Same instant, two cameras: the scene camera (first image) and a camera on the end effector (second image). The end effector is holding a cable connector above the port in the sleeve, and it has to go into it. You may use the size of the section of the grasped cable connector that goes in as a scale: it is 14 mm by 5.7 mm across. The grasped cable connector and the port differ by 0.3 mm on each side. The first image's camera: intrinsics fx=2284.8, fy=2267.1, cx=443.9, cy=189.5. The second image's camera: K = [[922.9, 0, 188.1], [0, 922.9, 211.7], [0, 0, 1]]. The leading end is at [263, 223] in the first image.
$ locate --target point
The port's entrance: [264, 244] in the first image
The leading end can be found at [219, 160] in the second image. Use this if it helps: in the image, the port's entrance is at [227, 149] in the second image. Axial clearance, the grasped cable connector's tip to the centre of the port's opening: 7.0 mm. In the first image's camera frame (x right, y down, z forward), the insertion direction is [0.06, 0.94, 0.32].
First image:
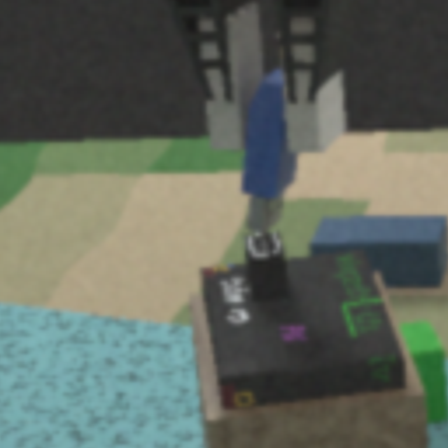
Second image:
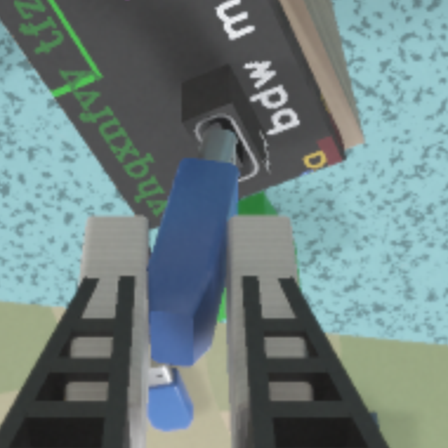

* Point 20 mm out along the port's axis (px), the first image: [257, 172]
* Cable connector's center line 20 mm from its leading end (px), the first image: [272, 151]
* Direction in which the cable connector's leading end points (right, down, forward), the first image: [-0.13, 0.93, 0.35]
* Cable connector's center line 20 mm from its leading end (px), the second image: [198, 240]
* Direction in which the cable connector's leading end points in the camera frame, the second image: [0.19, -0.67, 0.72]
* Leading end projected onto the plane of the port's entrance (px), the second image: [218, 135]
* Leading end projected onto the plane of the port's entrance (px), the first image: [266, 248]
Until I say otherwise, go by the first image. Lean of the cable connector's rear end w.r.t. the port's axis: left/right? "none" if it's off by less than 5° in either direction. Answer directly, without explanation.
Right
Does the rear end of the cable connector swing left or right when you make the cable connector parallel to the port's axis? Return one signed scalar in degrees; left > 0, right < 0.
11
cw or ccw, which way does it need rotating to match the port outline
ccw
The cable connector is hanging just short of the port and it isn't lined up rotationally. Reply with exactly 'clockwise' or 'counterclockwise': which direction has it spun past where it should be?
clockwise
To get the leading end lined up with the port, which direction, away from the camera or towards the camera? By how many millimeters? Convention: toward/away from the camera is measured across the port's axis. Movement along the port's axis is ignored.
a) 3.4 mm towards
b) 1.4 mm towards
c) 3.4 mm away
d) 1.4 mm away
c
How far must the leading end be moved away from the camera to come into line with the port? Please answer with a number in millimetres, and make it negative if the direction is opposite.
3.4
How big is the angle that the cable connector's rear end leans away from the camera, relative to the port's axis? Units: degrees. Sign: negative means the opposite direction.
-3
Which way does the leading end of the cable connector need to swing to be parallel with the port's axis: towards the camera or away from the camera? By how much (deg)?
3° towards
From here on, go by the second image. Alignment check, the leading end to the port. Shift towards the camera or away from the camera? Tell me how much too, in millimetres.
3.1 mm away
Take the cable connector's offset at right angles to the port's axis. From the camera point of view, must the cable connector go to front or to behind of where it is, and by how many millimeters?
To behind, 3.1 mm
